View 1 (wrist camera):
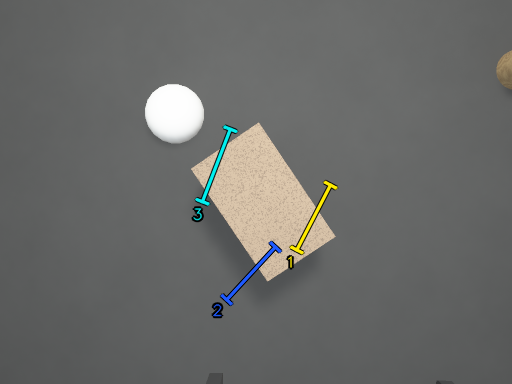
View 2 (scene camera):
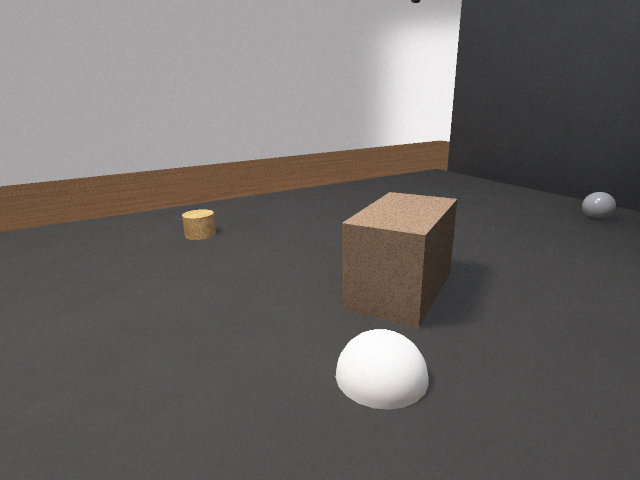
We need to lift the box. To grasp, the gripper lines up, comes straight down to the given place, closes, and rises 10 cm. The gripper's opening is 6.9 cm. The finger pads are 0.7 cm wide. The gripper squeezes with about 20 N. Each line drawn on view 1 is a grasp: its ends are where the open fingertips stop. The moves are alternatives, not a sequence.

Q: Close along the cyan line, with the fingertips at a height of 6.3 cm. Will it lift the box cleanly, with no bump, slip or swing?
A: No.

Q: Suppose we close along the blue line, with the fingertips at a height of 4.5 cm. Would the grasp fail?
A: Yes.
